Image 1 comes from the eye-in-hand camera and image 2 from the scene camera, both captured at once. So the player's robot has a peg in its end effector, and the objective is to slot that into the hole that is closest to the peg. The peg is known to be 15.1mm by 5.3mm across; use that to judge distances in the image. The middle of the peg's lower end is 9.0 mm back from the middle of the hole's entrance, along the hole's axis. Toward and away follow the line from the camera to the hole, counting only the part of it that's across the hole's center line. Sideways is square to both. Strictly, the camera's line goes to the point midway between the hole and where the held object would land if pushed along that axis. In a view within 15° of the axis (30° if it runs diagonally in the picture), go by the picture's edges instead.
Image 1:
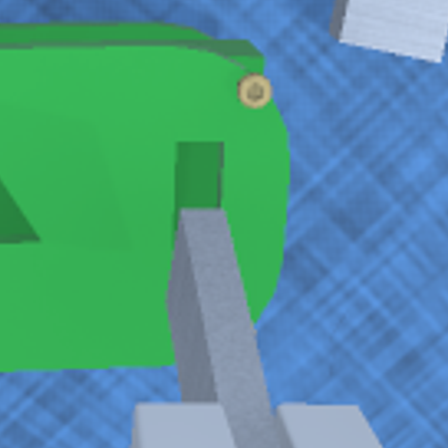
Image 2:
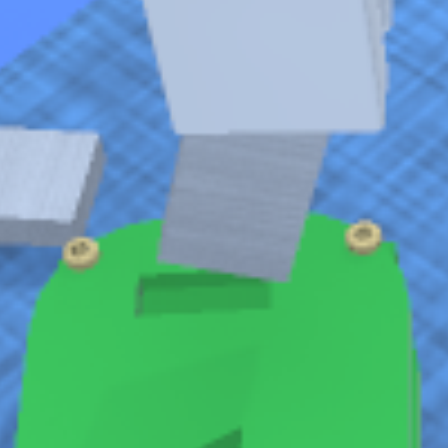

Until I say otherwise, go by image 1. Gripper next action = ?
Swing the peg's back end 8° right and 15° towards the camera, pivoting on its tip. Roll it 3° counterclockwise, as seen from its back end. Shift the peg 3.4 mm right and 2.7 mm towards the camera. Then slide it straight in.
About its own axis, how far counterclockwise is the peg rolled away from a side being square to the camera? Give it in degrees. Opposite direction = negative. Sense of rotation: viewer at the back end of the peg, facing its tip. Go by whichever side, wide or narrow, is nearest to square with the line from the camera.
-17
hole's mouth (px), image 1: (197, 200)
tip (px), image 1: (194, 256)
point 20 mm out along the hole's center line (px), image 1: (228, 265)
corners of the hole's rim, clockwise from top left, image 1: (176, 142), (224, 141), (218, 256), (172, 257)
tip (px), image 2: (224, 254)
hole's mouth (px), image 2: (203, 291)
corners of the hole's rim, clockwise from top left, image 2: (138, 275), (271, 267), (270, 308), (135, 316)
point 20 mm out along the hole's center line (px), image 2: (176, 181)
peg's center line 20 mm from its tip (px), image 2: (252, 143)
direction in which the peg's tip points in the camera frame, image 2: [-0.27, 0.60, 0.75]
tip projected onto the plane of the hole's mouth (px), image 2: (235, 302)
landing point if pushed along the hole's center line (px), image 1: (182, 228)
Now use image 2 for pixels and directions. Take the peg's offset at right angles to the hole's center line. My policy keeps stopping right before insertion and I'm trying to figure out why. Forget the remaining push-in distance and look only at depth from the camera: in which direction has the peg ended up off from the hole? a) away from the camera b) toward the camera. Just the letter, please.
b
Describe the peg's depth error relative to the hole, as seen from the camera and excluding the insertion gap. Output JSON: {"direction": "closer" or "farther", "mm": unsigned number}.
{"direction": "closer", "mm": 2.7}
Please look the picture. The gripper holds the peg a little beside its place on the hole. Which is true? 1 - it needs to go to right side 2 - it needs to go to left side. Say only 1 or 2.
2
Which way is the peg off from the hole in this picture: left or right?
right
